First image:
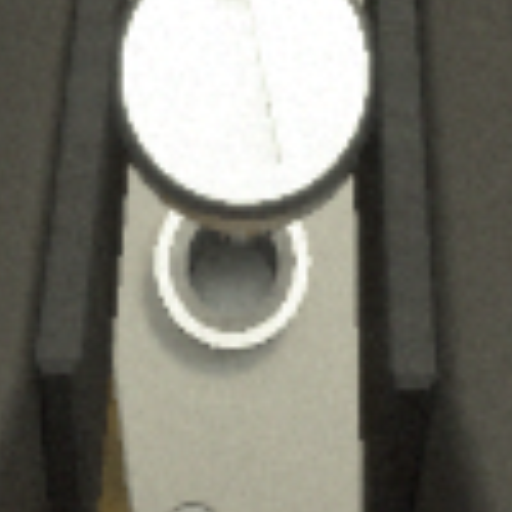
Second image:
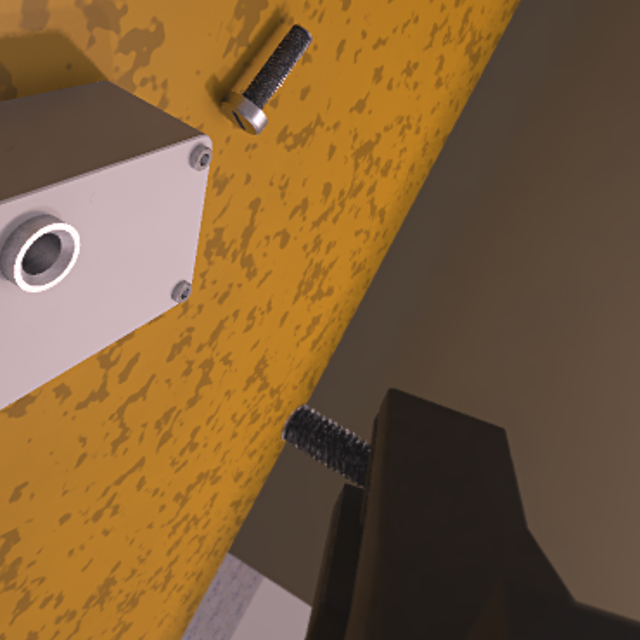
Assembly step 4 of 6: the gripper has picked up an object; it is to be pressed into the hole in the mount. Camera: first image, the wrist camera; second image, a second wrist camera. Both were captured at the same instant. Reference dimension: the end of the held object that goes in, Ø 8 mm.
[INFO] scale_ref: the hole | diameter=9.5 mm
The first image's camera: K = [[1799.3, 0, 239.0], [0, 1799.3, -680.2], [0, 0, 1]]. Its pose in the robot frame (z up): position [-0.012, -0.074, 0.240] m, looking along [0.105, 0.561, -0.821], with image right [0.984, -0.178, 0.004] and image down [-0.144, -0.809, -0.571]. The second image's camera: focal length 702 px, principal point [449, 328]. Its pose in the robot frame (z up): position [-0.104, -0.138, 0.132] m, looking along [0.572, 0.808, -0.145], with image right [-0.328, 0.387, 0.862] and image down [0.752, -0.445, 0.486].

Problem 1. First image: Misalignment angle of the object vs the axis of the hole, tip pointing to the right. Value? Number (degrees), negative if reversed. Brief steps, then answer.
Tip at [243, 185]
30 mm back along its center line: [244, 97]
If it were straight, that would be at [245, 96]
The difference has a component of 1.7 px to the left
At about 16.91 px/mm, that's 1.7 / 16.91 = 0.1 mm
Its rear end leans asin(0.1 / 30) = 0° that way
Answer: 0
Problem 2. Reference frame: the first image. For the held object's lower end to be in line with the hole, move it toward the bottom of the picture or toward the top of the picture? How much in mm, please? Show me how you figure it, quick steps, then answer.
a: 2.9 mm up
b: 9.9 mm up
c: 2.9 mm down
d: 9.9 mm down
Tip at [243, 185], hole at [232, 260]
Gap along the axis ≈ 61.4 mm
Pushed straight in, it lands at [239, 292]
Its miss has a component of 32.3 px toward the bottom of the picture
Scale that way ≈ 11.1 px/mm
Offset = 32.3 / 11.1 = 2.9 mm
Answer: a
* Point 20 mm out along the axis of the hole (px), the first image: [232, 229]
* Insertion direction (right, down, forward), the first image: [0.00, 0.57, 0.82]
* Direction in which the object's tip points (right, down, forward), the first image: [0.00, 0.57, 0.82]
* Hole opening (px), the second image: [48, 258]
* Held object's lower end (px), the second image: [292, 421]
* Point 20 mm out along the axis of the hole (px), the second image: [127, 305]
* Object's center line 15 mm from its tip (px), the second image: [361, 462]
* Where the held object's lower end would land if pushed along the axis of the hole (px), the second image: [35, 264]
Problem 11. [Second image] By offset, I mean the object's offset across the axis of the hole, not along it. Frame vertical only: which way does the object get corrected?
Toward the top
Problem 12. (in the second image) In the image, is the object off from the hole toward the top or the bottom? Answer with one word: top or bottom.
bottom
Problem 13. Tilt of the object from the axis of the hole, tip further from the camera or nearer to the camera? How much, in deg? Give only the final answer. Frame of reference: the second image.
0 degrees
